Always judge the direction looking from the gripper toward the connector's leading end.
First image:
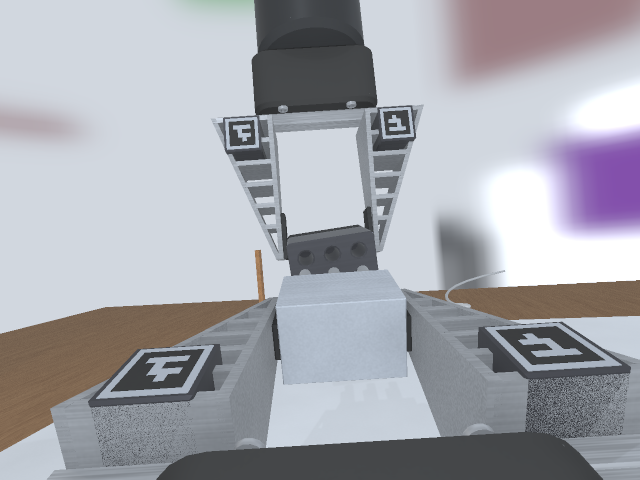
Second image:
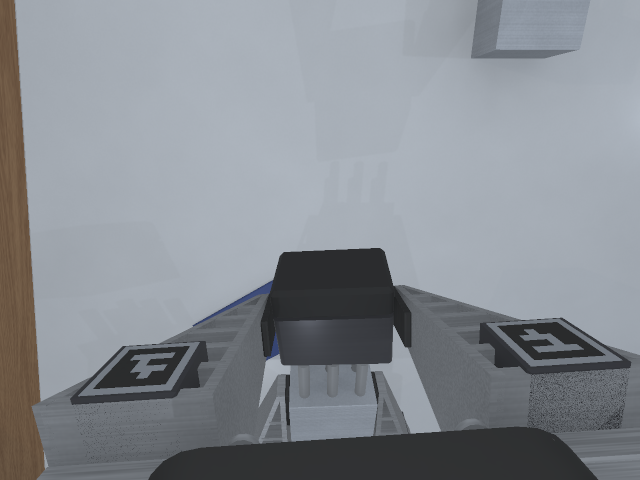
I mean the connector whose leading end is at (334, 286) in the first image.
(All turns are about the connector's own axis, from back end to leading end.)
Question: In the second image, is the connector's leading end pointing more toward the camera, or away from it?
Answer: toward
